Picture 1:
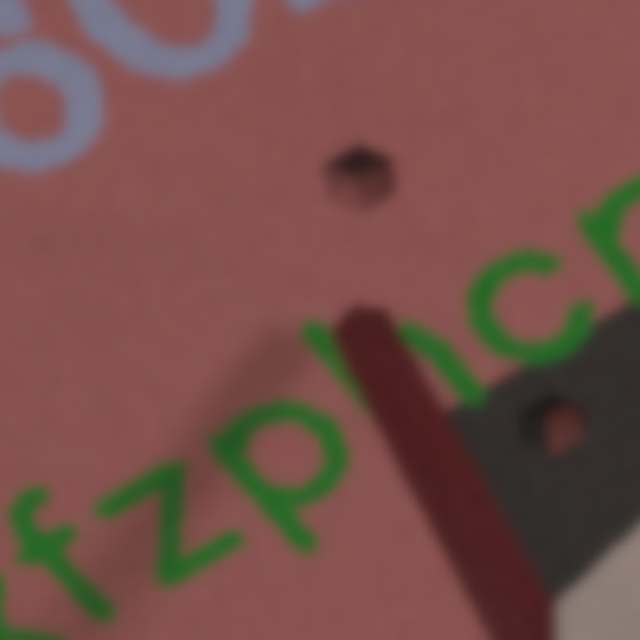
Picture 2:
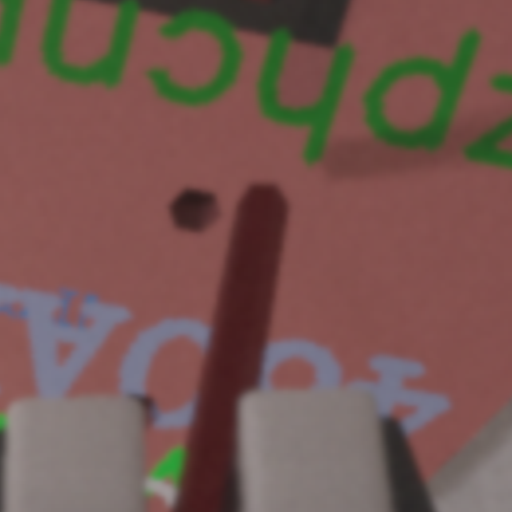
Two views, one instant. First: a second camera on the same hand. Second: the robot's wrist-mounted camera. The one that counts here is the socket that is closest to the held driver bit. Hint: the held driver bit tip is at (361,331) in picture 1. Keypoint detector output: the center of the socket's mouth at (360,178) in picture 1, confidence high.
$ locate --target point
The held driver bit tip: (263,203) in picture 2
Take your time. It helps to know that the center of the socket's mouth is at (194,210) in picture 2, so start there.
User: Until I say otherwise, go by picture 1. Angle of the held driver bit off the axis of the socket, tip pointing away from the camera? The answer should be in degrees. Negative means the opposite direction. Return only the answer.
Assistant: 0
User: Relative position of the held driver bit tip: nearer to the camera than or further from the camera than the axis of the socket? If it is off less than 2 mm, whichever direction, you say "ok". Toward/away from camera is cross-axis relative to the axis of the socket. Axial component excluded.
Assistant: further
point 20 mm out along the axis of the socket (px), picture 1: (399,387)
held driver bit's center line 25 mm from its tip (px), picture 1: (506,595)
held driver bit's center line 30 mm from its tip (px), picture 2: (224,411)
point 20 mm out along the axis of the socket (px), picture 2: (205,363)
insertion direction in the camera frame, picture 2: [0.03, -0.58, 0.82]
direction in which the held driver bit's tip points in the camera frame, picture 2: [0.17, -0.48, 0.86]
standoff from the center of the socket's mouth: 5.4 mm
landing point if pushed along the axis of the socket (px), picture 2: (258,165)
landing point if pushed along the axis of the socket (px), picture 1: (352,277)
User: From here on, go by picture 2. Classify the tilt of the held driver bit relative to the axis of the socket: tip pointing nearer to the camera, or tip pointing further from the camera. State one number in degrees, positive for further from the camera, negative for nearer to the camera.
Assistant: 7
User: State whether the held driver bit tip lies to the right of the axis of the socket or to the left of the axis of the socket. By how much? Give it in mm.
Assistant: right, 5.1 mm
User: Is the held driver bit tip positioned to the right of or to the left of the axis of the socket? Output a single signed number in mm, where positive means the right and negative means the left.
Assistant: 5.1
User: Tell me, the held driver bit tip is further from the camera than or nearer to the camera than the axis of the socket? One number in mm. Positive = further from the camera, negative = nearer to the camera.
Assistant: -3.3
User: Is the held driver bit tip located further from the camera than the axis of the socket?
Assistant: no
